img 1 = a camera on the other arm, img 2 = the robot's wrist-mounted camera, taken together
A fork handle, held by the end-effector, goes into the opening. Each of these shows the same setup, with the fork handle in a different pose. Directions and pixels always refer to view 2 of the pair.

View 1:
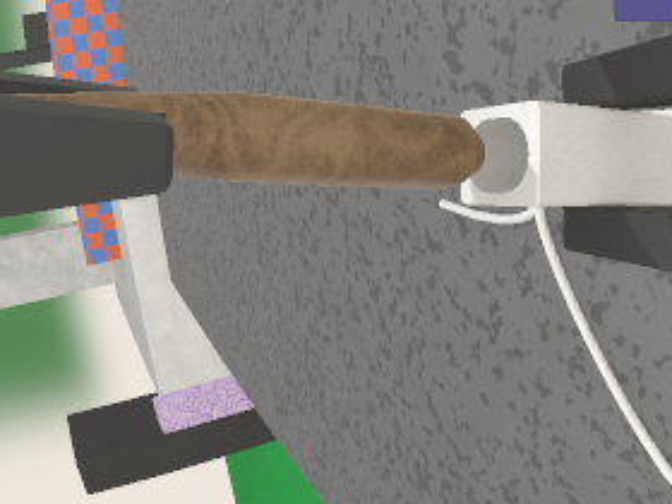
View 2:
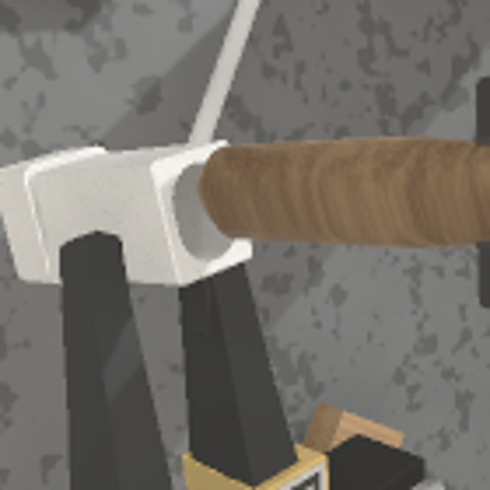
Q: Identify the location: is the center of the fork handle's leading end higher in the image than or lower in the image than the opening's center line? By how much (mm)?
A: 2.8 mm higher
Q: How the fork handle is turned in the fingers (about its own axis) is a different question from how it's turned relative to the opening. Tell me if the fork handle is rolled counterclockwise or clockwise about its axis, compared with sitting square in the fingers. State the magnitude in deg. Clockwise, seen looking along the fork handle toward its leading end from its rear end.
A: 27 degrees counterclockwise
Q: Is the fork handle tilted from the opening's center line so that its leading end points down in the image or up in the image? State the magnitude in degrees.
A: 1 degree up
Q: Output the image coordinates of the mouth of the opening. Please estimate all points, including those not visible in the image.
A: [205, 211]

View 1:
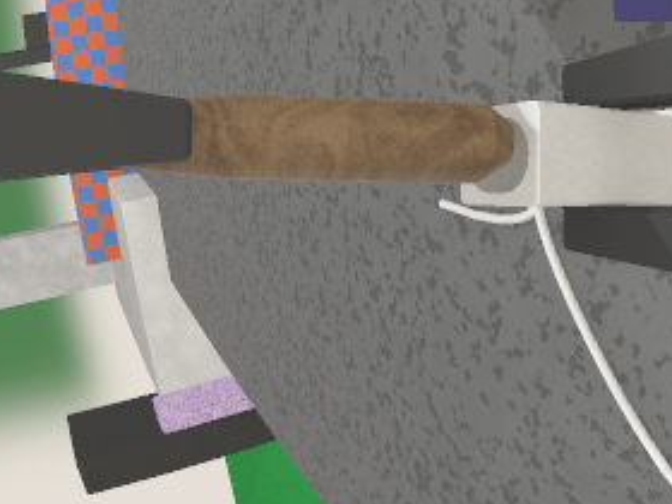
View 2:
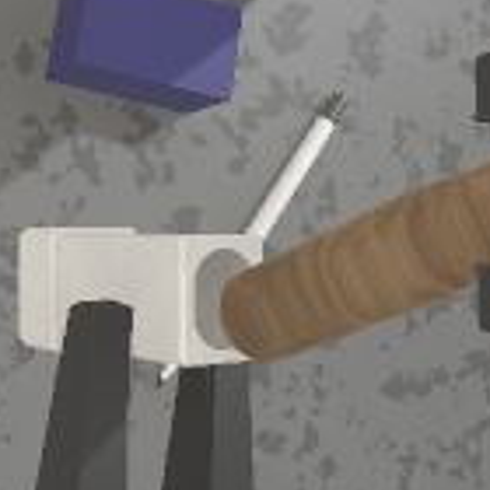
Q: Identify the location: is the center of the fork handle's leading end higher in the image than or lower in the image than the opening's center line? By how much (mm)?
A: 3.7 mm lower
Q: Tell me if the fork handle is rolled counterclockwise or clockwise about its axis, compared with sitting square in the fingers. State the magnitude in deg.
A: 19 degrees counterclockwise
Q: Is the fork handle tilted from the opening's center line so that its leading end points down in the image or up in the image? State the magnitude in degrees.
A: 19 degrees down
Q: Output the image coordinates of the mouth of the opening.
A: [224, 299]

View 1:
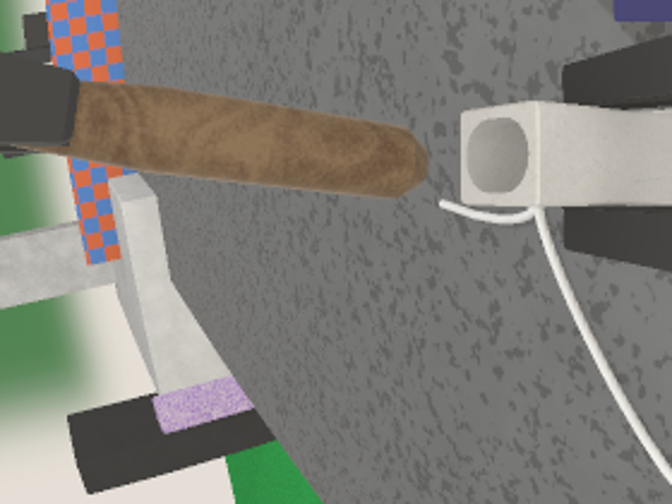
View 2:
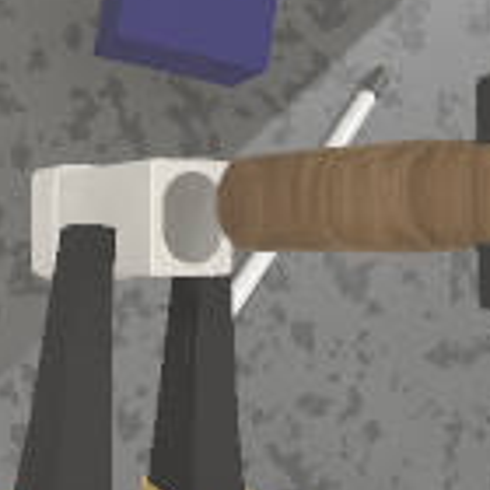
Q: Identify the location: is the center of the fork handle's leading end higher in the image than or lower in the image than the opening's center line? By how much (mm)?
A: 1.8 mm higher
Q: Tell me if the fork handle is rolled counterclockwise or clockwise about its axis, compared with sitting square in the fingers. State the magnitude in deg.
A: 0 degrees
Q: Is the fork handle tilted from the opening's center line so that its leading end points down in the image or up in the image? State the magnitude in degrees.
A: 1 degree up
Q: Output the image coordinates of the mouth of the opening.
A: [193, 217]
